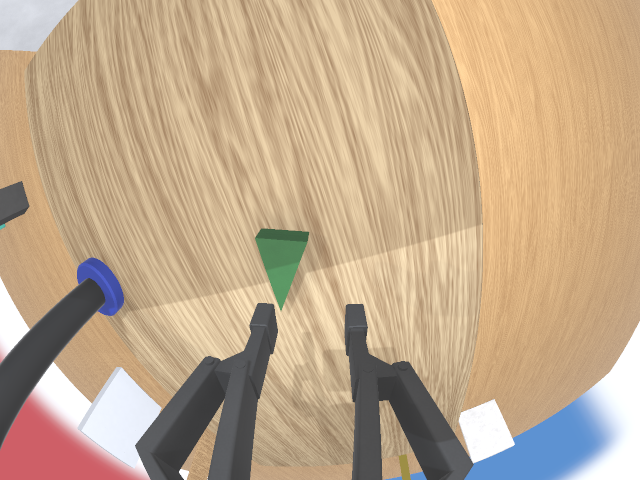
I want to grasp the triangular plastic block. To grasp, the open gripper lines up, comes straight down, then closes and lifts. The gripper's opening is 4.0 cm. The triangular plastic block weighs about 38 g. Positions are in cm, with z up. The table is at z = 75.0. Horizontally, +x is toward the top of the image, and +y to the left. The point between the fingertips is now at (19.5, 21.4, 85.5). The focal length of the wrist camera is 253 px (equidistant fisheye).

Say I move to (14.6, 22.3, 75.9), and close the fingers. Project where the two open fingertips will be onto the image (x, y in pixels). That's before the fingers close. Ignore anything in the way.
(288, 293) and (327, 293)

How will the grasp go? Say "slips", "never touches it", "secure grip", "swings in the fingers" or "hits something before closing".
hits something before closing
